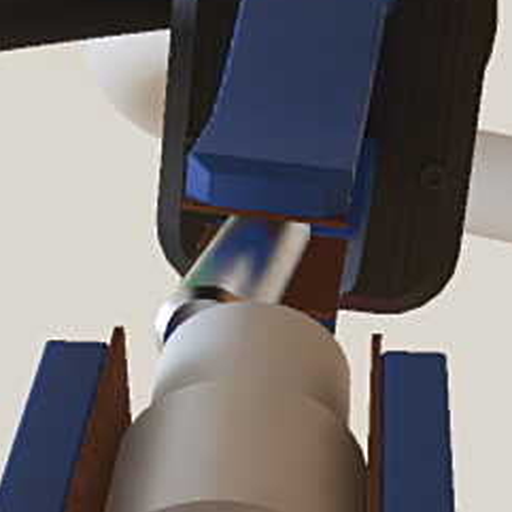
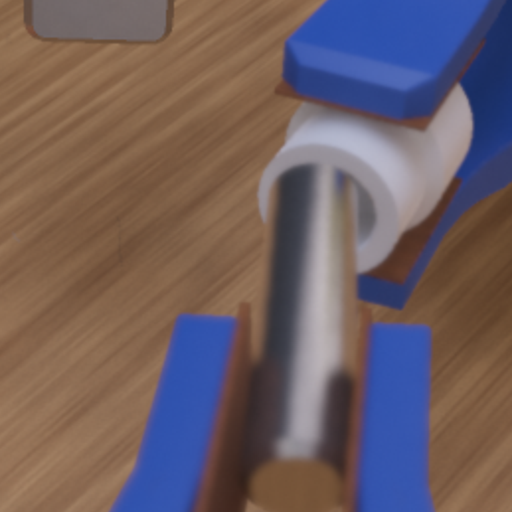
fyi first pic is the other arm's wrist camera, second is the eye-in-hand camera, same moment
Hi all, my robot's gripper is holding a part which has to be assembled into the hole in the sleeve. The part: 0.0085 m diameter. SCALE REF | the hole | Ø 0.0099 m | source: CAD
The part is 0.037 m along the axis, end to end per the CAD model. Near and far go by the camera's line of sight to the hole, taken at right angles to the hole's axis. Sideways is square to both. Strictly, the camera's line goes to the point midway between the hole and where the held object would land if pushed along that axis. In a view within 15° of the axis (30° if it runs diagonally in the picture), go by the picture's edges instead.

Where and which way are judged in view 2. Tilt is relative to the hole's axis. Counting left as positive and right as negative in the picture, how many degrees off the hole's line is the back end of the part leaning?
-19.4°
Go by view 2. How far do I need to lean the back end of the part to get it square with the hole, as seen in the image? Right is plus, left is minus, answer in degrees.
-19.4°
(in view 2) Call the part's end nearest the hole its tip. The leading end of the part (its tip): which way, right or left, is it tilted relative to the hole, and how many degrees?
Left, 19.4°
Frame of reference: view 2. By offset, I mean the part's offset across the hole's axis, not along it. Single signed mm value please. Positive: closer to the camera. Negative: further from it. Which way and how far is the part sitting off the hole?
3.9
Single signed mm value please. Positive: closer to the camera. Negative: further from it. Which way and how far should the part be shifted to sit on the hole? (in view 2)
-3.9
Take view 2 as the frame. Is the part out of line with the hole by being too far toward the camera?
Yes
